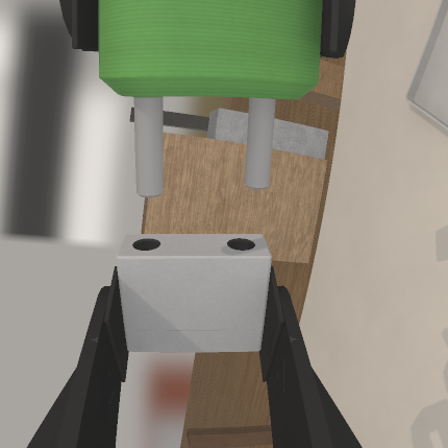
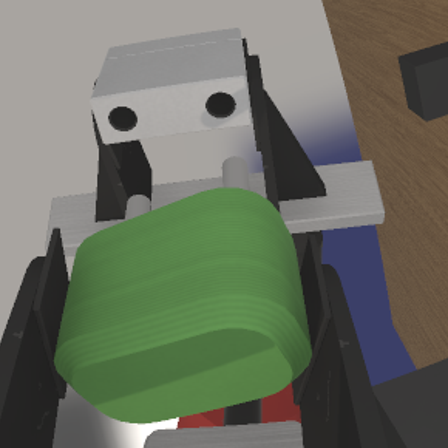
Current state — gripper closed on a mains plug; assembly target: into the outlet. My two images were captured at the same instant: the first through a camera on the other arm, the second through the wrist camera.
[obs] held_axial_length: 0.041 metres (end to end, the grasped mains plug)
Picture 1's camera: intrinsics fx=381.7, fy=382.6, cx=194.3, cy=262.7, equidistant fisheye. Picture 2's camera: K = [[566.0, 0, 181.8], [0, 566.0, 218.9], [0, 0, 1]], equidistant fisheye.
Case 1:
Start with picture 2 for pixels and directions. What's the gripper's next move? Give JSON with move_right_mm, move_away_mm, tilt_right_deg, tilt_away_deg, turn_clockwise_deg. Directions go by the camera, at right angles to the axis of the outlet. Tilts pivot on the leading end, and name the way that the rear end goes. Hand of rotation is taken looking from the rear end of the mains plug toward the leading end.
{"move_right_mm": -3.8, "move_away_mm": -6.4, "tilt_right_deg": -1, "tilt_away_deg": 0, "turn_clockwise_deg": 17}

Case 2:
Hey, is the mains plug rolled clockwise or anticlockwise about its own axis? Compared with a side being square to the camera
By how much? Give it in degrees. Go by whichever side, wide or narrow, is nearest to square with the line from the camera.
28.4° anticlockwise

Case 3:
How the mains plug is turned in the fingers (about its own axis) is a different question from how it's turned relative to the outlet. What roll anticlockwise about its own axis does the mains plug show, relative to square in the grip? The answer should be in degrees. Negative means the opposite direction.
28.4
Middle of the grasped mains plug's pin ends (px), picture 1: [205, 190]
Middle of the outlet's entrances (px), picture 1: [193, 244]
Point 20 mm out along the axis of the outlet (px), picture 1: [193, 144]
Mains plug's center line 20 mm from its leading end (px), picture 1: [209, 70]
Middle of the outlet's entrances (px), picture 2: [171, 112]
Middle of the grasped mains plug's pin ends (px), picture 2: [185, 183]
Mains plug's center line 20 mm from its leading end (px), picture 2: [183, 266]
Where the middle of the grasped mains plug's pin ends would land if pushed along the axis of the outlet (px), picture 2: [188, 141]
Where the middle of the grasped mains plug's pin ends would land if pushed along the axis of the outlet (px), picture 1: [204, 261]

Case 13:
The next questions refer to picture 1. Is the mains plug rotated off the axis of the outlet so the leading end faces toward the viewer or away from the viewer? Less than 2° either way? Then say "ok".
ok
